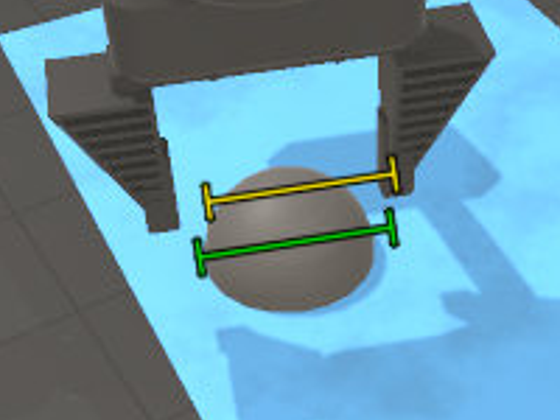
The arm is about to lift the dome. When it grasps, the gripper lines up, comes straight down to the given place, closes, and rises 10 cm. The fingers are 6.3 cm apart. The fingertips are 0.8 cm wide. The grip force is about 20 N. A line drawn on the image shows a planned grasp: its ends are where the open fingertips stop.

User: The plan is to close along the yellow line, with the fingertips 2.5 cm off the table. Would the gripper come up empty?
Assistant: Yes.
